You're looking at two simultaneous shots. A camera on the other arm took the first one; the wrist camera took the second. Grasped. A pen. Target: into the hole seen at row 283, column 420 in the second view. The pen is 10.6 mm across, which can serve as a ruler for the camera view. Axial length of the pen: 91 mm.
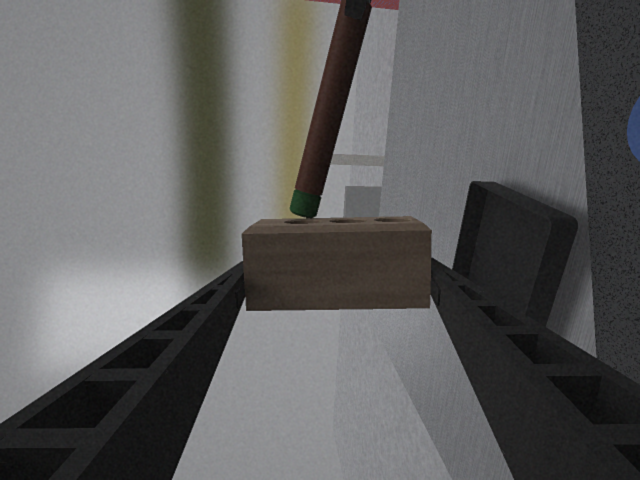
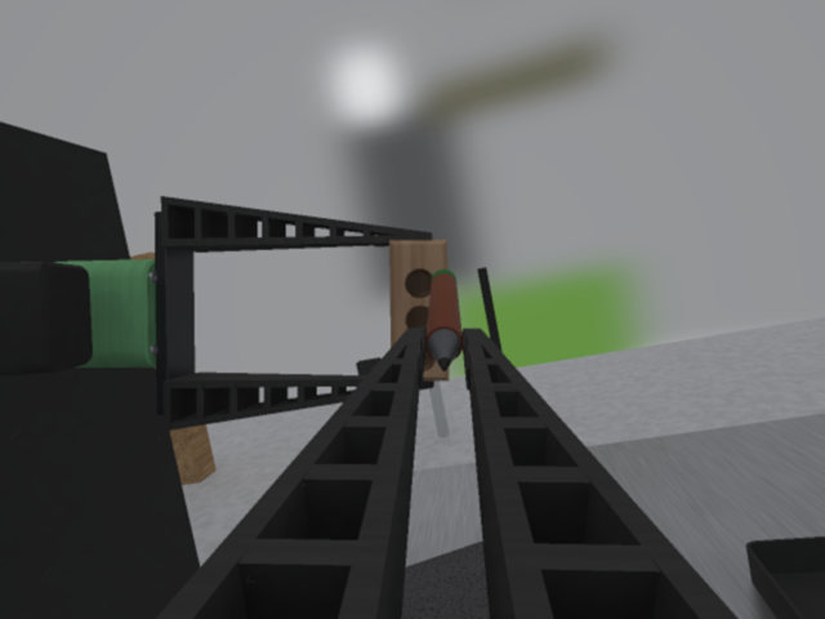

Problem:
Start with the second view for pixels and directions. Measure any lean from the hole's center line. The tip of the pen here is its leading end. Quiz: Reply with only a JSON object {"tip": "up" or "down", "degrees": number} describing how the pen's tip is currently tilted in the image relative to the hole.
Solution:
{"tip": "up", "degrees": 16}
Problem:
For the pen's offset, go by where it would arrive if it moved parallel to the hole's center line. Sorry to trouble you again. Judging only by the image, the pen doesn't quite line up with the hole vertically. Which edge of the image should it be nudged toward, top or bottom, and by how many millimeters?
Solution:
Bottom, 1 mm
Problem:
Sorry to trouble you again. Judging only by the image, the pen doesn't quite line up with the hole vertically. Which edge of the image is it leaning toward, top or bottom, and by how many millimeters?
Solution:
Top, 1 mm
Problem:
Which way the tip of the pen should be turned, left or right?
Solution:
It should be turned to the left.
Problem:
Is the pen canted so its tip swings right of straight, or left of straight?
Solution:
Right
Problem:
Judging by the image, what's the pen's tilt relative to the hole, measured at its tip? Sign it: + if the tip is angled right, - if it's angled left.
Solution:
3°
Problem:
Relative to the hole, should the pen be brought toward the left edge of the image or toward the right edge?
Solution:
It should be brought toward the left edge.
